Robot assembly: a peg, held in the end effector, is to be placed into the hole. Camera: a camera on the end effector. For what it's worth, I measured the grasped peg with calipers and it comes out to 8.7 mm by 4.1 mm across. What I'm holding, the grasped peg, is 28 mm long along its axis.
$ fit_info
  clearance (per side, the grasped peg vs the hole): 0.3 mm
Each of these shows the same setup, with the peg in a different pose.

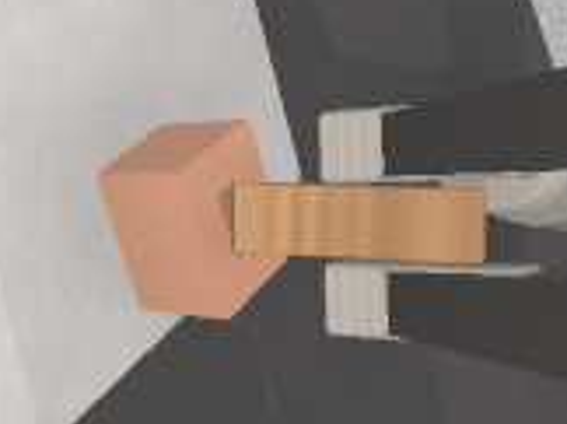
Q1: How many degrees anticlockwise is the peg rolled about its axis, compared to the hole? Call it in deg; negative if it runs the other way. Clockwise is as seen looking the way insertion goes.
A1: -25.5

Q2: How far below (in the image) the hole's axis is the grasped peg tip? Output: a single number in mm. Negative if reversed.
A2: 0

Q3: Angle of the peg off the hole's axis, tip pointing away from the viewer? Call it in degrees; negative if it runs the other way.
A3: -25.8

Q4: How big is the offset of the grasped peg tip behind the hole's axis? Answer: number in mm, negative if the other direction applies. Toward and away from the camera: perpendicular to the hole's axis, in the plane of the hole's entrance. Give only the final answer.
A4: -3

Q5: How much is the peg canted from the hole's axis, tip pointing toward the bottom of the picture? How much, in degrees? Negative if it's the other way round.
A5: -0.6

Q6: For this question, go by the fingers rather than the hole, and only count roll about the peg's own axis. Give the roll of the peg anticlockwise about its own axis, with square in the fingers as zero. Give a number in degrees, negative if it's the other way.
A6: 1.4
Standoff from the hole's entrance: 1 mm

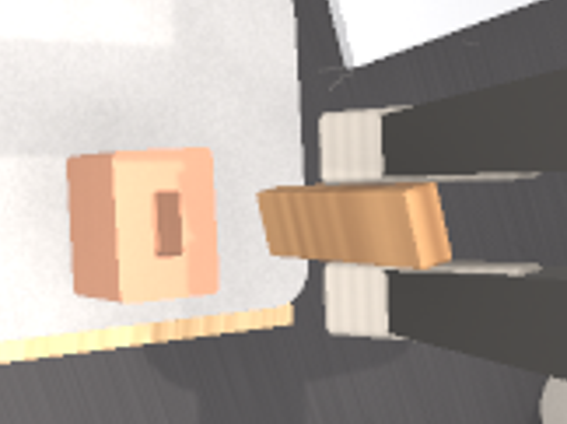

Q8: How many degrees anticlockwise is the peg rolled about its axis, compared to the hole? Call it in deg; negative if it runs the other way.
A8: 11.5

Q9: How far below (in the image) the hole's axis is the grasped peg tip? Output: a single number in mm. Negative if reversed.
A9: -1

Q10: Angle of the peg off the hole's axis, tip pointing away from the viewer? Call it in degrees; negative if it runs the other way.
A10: 5.6

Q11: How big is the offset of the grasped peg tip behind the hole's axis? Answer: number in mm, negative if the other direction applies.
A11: 8

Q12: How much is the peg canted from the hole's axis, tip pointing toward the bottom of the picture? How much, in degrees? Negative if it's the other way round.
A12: -0.6

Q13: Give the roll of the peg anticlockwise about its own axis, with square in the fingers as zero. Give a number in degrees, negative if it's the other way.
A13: 13.0
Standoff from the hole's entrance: 13 mm

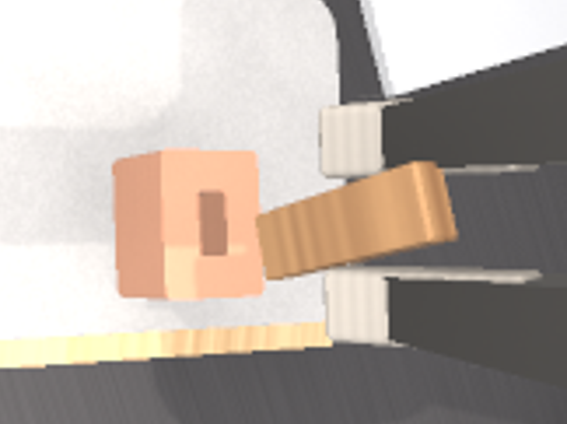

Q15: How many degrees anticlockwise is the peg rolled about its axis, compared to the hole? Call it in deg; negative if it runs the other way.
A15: 1.8

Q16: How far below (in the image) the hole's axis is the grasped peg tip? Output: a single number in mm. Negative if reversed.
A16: 4

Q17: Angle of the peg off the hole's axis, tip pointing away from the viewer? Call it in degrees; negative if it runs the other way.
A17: 0.2

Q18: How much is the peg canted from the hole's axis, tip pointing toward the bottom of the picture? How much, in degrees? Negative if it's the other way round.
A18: 9.3

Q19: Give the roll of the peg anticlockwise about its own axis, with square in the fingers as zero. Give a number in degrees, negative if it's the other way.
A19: 0.0
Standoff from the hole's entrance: 12 mm

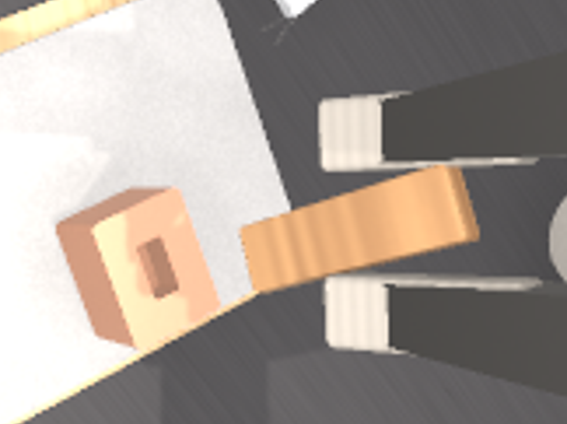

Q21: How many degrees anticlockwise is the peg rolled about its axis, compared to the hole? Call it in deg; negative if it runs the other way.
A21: -20.9

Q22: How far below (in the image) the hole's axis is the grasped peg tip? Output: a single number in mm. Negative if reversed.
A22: -3

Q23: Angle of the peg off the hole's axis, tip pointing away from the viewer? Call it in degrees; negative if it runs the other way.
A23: -15.4

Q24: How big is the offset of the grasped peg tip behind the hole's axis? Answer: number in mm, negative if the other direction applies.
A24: -3

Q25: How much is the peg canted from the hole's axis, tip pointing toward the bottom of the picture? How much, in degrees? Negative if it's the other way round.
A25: 18.6

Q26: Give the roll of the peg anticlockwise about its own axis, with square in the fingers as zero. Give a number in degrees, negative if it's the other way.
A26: -2.4
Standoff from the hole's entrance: 27 mm

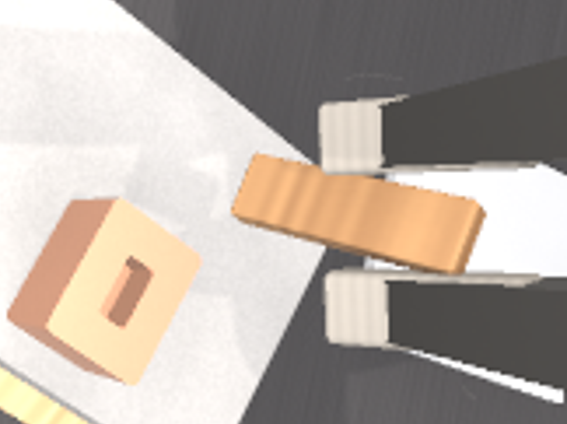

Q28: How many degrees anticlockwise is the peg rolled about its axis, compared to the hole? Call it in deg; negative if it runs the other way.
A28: 9.6

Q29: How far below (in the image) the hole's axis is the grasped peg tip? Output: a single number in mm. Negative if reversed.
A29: -15

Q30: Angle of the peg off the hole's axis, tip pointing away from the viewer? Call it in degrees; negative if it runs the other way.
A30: -22.4

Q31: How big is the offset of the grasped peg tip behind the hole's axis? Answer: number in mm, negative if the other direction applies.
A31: 9

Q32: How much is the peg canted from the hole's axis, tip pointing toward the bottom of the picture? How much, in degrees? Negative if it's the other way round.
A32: -11.8

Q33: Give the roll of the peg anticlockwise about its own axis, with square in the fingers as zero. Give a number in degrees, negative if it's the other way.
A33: -22.4
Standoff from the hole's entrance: 14 mm

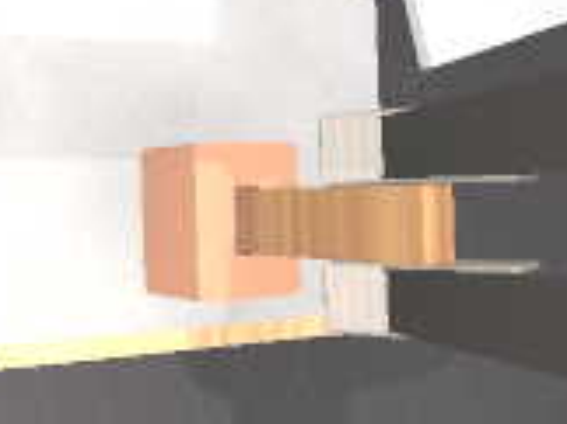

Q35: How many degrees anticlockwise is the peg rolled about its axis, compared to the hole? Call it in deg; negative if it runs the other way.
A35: 0.0

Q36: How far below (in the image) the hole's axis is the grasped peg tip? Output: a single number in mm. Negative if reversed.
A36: 0

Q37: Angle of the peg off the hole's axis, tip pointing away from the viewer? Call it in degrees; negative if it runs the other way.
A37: 0.0

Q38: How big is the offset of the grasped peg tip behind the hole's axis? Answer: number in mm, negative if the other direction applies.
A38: 0

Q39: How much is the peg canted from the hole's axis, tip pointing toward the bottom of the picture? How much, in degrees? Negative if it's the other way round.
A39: 0.0

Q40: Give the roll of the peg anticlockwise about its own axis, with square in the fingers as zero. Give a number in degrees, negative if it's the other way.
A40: 0.0
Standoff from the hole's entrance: 4 mm

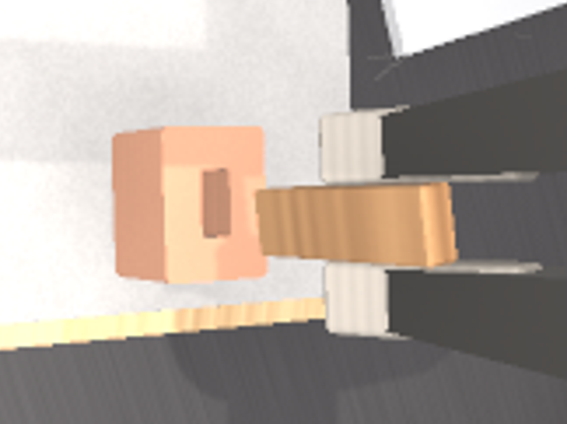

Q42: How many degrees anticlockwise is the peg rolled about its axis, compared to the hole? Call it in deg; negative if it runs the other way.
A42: 5.5

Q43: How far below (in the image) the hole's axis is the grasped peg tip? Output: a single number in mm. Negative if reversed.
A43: 2

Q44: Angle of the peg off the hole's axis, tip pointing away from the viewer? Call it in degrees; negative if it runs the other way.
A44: 0.0

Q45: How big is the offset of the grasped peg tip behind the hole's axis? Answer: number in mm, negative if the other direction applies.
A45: 3

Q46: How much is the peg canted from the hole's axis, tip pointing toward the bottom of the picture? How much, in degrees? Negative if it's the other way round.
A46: 0.0

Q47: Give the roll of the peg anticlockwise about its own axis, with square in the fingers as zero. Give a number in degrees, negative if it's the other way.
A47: 5.5
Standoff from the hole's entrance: 7 mm
